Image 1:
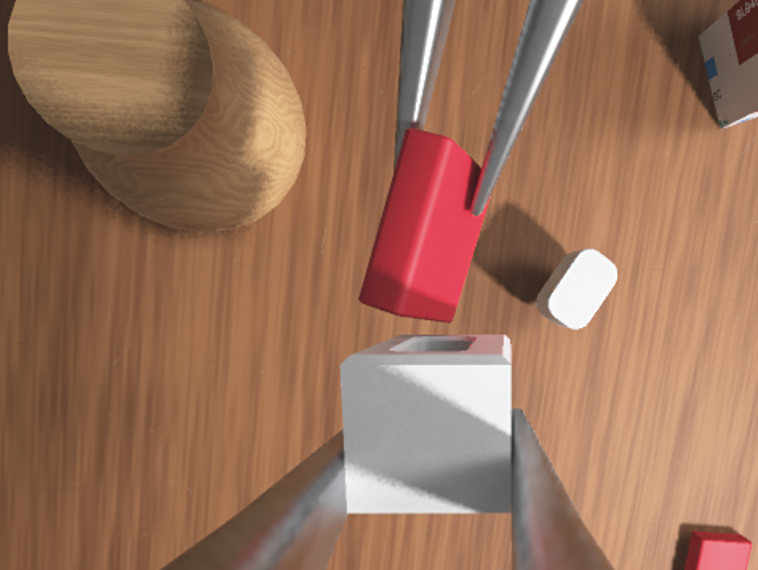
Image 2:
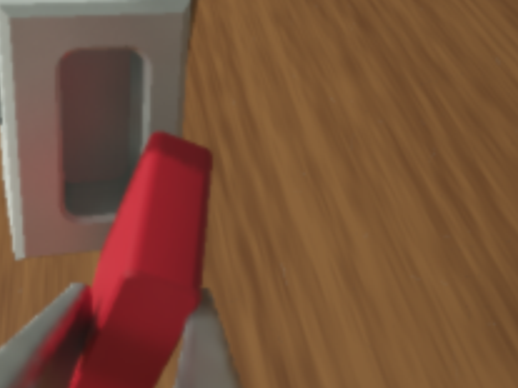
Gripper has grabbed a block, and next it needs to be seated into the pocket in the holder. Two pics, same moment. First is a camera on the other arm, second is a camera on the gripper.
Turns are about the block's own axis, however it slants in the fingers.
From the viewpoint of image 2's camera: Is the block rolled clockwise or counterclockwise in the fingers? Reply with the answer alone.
Clockwise

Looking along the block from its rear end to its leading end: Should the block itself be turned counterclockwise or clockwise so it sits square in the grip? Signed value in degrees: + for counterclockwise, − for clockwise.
22

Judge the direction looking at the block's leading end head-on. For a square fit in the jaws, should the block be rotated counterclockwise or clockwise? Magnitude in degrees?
Clockwise, 22°

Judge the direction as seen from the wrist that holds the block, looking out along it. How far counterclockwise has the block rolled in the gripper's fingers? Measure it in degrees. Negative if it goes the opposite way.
-22
